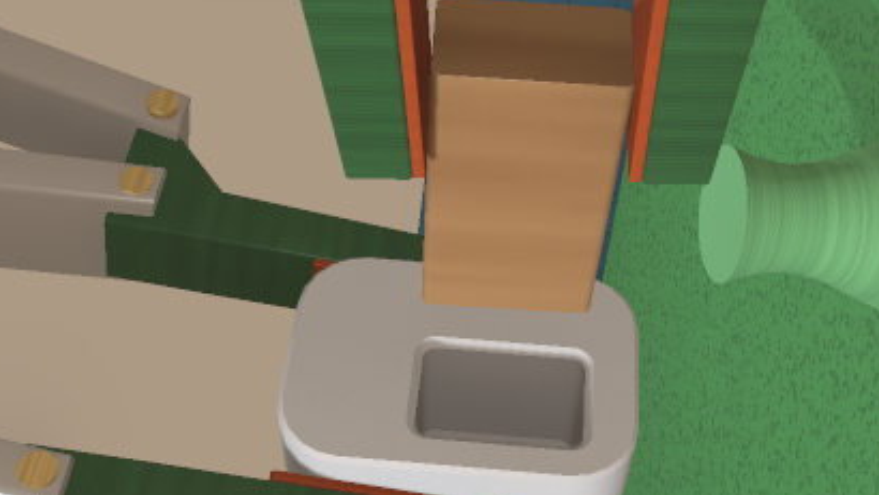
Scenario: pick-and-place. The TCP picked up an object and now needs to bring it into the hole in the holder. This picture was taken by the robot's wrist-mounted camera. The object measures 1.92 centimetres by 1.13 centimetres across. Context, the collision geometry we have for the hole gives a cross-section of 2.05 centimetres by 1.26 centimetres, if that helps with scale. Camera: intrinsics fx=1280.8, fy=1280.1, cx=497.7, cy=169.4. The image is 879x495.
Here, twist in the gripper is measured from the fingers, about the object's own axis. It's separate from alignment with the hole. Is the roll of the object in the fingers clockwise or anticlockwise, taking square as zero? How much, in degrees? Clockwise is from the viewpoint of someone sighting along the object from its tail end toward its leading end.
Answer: 0°
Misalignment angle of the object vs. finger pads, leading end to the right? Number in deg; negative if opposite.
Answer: -4
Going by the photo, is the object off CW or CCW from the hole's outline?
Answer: It's off 2° CCW.
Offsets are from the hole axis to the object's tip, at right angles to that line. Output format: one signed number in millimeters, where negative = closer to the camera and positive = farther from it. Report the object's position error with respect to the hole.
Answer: 6.3
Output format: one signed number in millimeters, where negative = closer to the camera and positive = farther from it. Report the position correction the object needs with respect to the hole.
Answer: -6.3
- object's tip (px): [506, 269]
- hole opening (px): [501, 391]
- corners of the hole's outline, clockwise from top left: [424, 342], [586, 355], [583, 444], [413, 429]
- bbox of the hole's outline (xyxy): [413, 342, 586, 444]
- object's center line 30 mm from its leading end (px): [528, 85]
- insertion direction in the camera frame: [-0.05, 0.66, 0.75]
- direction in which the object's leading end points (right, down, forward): [-0.07, 0.67, 0.74]
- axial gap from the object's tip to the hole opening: 16.3 mm
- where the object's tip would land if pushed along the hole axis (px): [499, 348]
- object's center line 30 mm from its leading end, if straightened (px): [523, 86]
